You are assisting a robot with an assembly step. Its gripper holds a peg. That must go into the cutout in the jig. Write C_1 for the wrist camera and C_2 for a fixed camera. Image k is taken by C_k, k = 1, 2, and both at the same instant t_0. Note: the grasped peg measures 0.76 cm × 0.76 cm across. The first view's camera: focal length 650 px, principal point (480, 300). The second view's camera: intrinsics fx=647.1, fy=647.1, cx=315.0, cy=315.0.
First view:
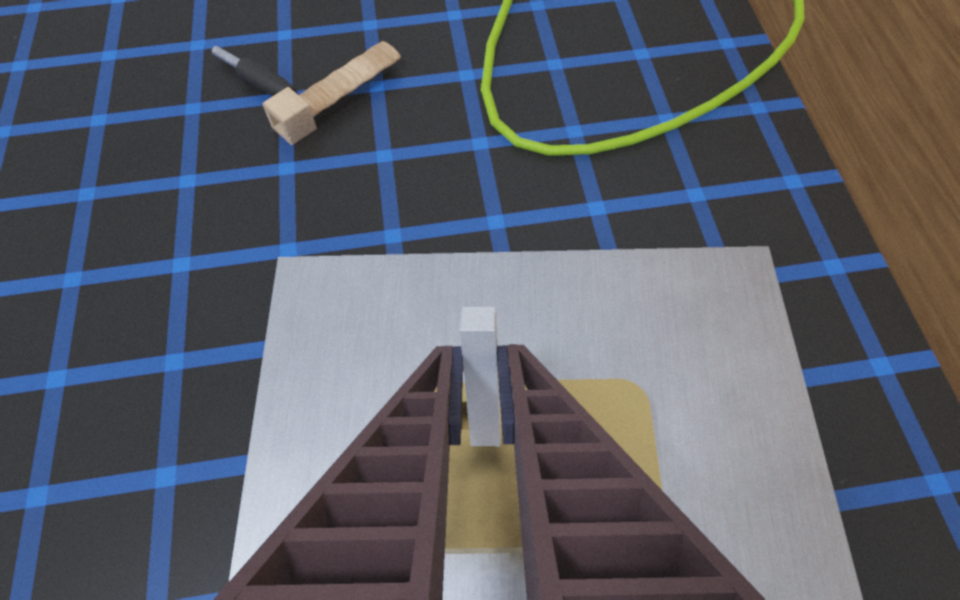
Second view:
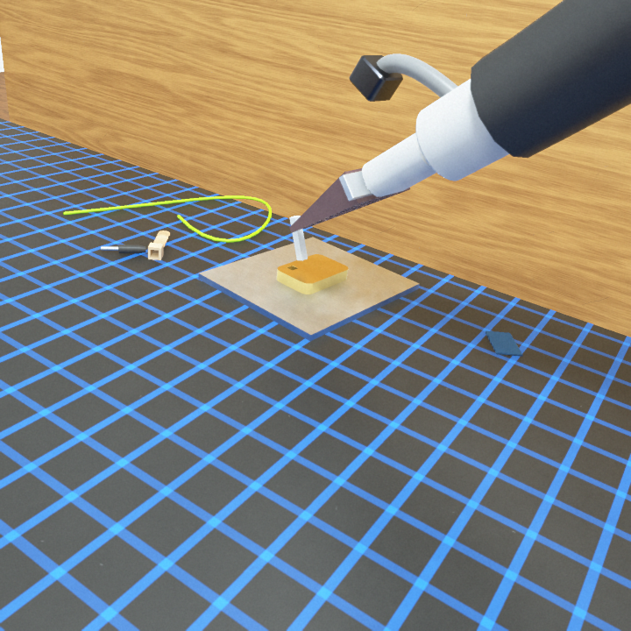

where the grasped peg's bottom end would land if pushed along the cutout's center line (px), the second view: (301, 270)
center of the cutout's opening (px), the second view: (292, 267)
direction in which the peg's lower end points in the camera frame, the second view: [0.16, 0.94, 0.29]
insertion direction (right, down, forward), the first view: [0.01, 0.47, 0.88]
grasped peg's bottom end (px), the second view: (302, 259)
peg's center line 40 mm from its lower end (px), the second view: (295, 219)
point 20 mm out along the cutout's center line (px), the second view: (294, 249)

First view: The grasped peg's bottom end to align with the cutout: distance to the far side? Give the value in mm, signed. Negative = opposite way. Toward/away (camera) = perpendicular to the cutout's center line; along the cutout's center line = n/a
9.5
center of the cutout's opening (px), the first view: (475, 414)
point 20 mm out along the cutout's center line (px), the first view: (473, 390)
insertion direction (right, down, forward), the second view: [-0.11, 0.87, 0.48]
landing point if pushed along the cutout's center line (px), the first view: (486, 446)

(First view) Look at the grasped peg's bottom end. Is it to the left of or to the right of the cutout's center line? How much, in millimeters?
right, 2.7 mm

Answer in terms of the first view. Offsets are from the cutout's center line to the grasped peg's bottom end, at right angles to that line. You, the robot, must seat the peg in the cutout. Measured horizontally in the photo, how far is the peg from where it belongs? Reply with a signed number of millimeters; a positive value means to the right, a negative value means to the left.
+2.7 mm
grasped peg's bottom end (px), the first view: (486, 434)
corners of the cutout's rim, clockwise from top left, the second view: (286, 267), (292, 265), (298, 268), (292, 270)

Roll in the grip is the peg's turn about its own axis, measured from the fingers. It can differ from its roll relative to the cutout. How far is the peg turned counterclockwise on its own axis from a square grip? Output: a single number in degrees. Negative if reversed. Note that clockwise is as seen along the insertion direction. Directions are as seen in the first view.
-3
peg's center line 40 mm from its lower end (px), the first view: (478, 327)

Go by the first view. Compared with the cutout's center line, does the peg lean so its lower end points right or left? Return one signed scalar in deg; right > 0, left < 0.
1

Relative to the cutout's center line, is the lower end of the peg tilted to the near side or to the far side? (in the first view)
near side

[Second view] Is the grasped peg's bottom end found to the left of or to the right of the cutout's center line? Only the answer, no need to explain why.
right

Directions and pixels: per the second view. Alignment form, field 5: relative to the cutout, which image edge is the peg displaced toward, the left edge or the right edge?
Right edge
